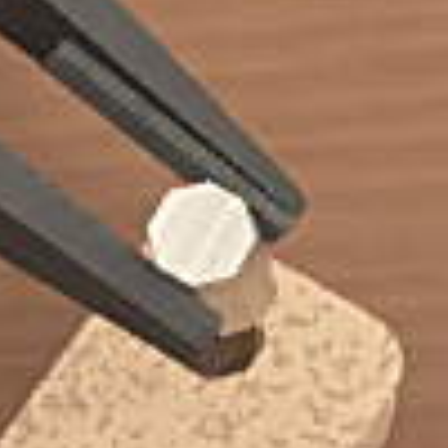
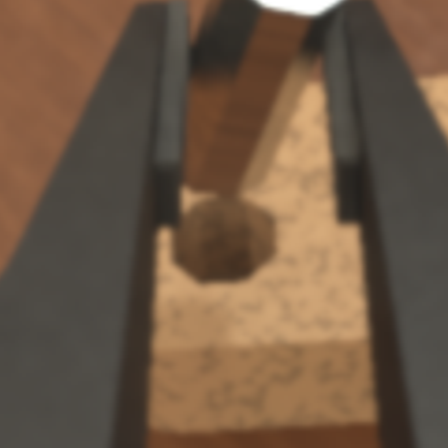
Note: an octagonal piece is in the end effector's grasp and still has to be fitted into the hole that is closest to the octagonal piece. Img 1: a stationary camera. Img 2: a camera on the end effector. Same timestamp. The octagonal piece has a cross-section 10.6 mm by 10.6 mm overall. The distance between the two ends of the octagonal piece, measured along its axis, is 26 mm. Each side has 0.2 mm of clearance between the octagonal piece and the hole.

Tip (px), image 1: (228, 286)
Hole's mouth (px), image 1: (215, 334)
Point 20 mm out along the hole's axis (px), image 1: (226, 248)
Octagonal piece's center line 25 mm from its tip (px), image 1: (202, 236)
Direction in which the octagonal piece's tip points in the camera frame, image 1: [0.13, 0.17, 0.98]
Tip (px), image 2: (213, 154)
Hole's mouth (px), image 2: (222, 239)
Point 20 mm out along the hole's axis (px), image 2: (207, 106)
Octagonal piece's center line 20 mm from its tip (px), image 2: (269, 13)
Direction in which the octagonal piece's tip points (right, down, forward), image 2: [-0.29, 0.73, 0.62]
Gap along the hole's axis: 12.2 mm
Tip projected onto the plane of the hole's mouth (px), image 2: (222, 233)
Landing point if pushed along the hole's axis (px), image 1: (221, 337)
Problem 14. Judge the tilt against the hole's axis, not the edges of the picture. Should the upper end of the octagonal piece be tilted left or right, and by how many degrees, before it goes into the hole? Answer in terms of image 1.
Right, 8.0 degrees
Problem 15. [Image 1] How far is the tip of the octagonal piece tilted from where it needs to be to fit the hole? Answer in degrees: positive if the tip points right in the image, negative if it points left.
+8.0°
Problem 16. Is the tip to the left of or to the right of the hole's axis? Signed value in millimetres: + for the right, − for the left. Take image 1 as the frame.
0.7
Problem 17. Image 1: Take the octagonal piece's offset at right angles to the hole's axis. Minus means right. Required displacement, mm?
0.7 mm
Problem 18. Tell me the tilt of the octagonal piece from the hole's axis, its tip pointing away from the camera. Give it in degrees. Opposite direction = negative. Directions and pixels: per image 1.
17.5
